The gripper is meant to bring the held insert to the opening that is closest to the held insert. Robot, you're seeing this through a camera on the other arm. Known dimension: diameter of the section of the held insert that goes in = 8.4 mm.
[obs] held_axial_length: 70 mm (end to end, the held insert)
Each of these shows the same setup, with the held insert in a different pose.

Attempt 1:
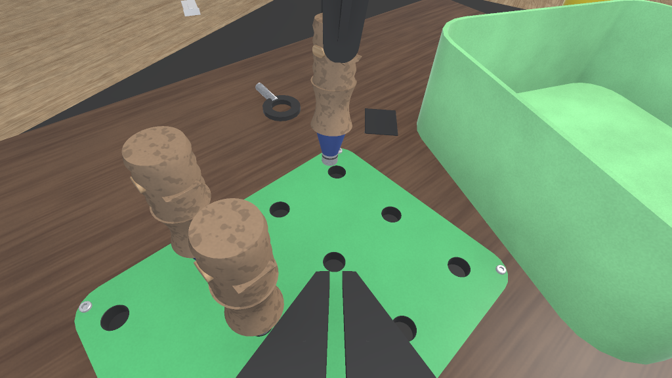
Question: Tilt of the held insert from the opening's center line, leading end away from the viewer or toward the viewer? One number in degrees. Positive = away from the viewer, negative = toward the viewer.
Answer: -6
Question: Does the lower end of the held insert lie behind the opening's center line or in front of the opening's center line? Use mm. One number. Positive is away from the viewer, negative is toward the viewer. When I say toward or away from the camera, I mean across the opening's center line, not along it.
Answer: 0

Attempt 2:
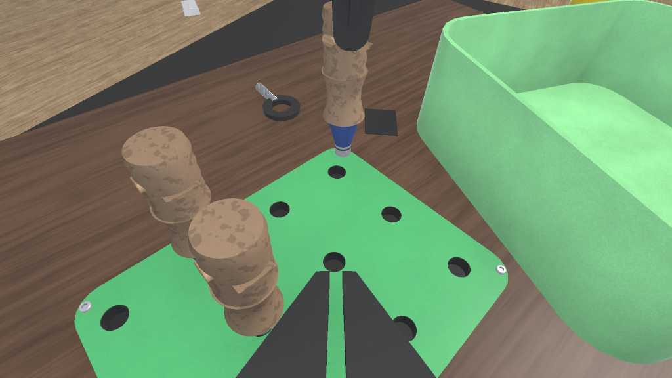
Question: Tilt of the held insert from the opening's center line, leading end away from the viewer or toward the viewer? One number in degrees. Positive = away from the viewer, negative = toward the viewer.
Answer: -5
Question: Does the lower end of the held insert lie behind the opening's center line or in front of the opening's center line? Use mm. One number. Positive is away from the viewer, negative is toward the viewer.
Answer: +3

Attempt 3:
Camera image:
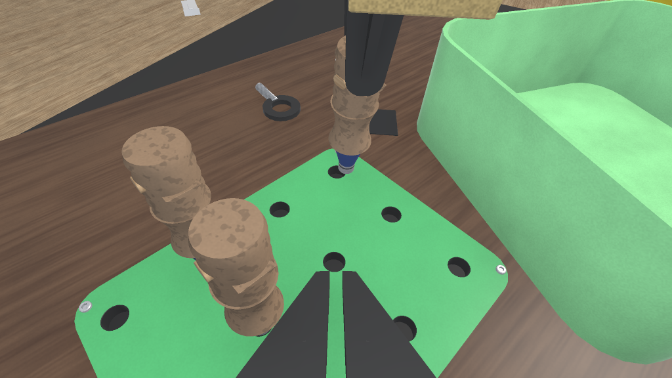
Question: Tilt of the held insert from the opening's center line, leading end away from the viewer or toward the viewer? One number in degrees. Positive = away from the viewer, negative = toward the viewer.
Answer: +7
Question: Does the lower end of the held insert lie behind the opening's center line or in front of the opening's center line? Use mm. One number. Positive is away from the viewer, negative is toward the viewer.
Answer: -3

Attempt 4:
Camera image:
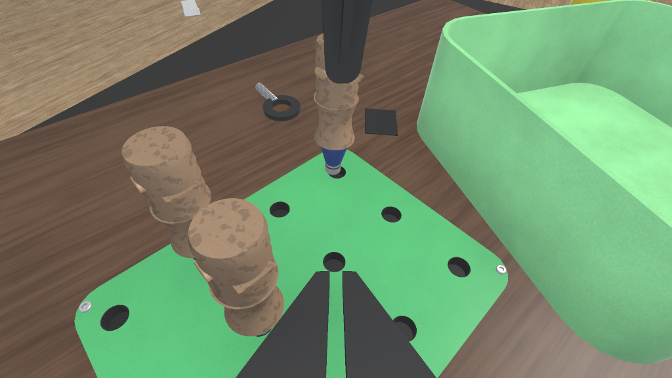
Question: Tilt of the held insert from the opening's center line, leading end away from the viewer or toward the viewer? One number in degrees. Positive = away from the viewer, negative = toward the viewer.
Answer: -1
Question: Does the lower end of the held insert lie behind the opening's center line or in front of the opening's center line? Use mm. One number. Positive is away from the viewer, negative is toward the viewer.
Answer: 0

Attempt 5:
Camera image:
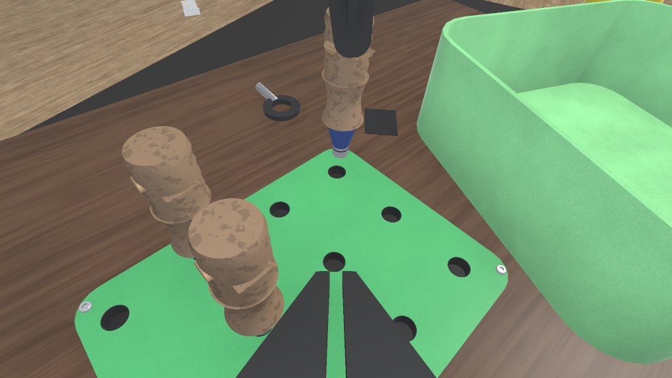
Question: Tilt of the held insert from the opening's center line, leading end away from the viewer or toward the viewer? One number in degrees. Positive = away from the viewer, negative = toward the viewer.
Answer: 0
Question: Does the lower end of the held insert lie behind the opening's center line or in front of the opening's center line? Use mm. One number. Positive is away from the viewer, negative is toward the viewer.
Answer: +3
